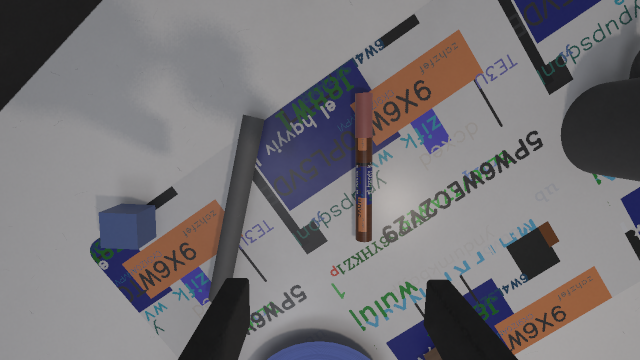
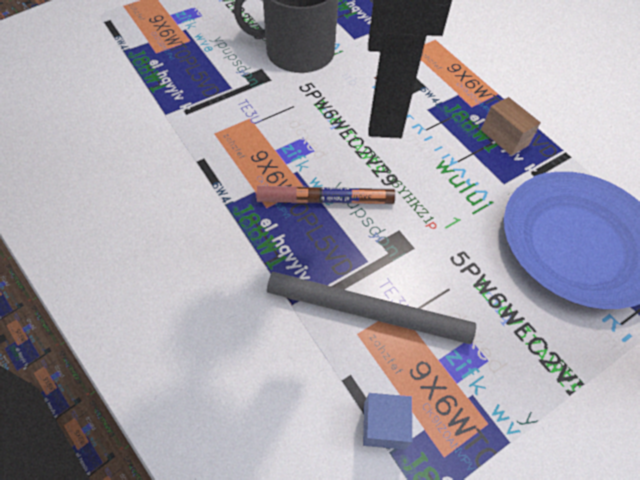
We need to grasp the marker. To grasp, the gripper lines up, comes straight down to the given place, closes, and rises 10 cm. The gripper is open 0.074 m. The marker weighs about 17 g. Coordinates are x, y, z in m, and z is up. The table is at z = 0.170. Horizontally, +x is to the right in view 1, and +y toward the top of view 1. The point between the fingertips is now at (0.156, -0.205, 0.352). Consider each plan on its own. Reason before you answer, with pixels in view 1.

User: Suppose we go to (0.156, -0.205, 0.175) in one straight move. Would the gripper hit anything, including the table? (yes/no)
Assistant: Path of the gripper's tip: (337, 302) to (325, 203)
Height above the table: 0.182 m to 0.005 m
After 0.167 m, a finger hits the marker at (365, 216).
Answer: yes

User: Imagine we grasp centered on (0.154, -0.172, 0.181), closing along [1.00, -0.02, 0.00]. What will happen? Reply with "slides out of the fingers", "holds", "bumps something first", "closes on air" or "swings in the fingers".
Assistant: Open fingertips: (284, 170) and (363, 171)
Their height above the table: 0.011 m
Way in: a finger hits the marker at (365, 183).
Answer: bumps something first

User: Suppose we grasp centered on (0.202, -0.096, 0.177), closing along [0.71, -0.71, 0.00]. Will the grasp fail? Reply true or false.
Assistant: Open fingertips: (347, 57) and (402, 116)
Their height above the table: 0.007 m
Way in: clear.
The fingers overlap it by 0.009 m from their tips.
They only catch its edge, so the first finger pushes it aside.
Answer: true
